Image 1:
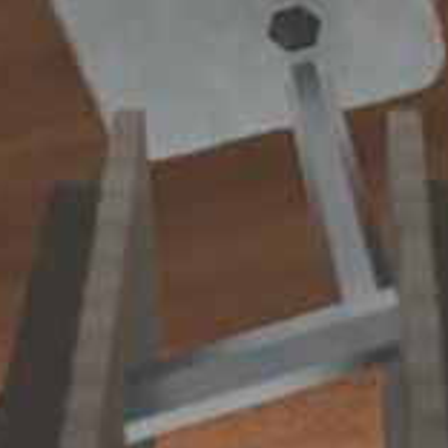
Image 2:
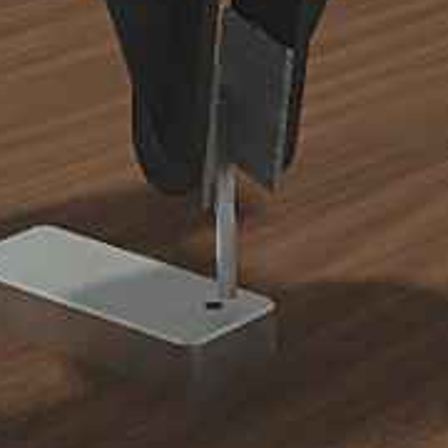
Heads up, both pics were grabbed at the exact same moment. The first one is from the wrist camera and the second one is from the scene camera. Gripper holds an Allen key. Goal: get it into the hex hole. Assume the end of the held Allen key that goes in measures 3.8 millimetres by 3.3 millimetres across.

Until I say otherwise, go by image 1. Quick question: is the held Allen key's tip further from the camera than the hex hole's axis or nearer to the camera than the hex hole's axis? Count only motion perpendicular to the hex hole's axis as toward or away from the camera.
Further
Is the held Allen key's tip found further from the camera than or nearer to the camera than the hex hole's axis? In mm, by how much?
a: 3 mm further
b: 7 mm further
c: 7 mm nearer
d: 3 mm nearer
a
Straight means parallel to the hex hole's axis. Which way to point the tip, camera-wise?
Toward the camera.
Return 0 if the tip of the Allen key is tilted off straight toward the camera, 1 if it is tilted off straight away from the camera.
1
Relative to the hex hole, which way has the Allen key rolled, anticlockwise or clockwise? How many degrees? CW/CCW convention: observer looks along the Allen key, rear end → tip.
Clockwise, 1°
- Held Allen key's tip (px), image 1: (307, 80)
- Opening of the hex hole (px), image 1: (294, 29)
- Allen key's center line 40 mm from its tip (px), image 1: (368, 319)
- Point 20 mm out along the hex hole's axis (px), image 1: (294, 166)
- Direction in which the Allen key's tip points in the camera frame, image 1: [-0.08, -0.30, 0.95]
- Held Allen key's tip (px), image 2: (227, 298)
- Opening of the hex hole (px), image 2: (214, 305)
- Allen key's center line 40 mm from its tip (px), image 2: (222, 101)
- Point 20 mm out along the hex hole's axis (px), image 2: (215, 214)
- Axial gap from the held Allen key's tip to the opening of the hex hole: 3 mm
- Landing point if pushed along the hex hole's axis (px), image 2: (227, 310)
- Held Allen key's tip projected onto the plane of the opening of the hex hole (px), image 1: (307, 64)
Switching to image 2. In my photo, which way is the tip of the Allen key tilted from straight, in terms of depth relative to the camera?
Toward the camera
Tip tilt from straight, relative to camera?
11° toward the camera.
